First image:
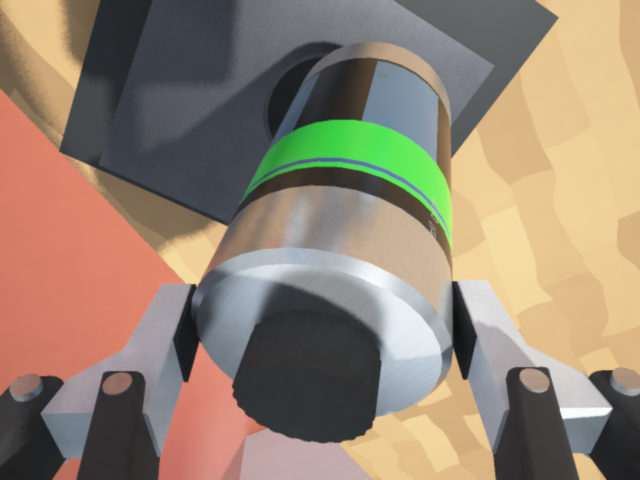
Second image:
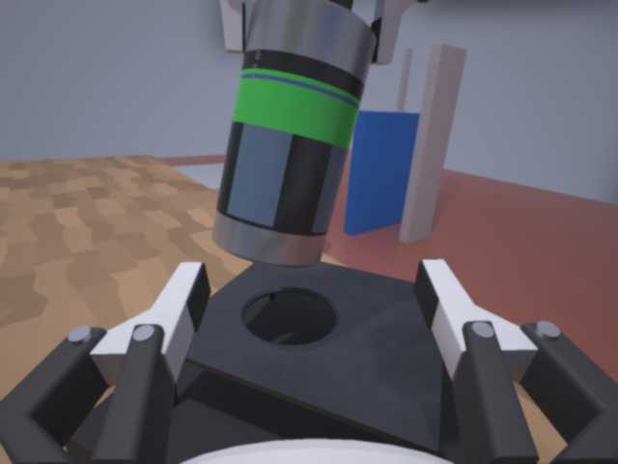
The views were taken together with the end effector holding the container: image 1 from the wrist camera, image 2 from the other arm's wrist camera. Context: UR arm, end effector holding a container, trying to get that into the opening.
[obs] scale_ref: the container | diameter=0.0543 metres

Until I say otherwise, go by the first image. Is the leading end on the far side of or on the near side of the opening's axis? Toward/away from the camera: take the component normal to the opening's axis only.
near side
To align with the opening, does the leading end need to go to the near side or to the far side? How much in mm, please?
16.5 mm to the far side
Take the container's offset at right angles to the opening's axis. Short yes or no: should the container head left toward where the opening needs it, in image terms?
Yes
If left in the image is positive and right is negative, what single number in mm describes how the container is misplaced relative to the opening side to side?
-18.1 mm
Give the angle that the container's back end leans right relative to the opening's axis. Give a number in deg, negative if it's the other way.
-12.2
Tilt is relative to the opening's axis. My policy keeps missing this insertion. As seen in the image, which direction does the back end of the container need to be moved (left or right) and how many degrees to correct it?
Right, 12.2 degrees
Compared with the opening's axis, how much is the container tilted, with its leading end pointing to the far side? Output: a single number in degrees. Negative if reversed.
-6.2
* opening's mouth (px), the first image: x=326, y=119
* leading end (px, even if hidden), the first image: x=371, y=117
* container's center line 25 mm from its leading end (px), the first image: x=363, y=153
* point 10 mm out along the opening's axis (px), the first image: x=327, y=127
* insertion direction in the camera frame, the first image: [0.00, -0.56, 0.83]
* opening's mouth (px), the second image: x=290, y=312
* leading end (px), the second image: x=266, y=248
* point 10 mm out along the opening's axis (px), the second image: x=291, y=298
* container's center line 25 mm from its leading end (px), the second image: x=277, y=199
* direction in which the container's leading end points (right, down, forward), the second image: [-0.23, 0.95, 0.20]
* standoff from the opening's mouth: 50.7 mm
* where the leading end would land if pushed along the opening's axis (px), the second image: x=265, y=333
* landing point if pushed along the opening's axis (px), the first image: x=361, y=77
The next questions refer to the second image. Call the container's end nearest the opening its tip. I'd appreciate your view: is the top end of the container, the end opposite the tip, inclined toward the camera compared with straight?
No
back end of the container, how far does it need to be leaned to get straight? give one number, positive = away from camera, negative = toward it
-8.8°
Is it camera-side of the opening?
Yes.
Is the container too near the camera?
Yes
